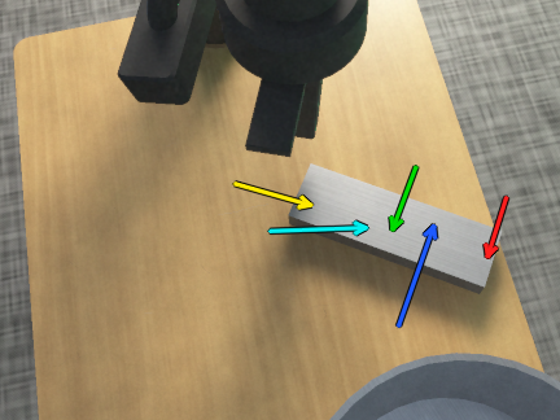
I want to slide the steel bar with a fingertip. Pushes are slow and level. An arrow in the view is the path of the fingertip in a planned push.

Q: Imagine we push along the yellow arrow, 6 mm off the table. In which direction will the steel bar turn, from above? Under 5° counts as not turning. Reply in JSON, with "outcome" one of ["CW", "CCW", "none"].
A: {"outcome": "none"}

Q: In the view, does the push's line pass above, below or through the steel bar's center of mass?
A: Through it

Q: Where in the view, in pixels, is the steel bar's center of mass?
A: (393, 227)

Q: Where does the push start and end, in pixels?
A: From (235, 183) to (310, 205)
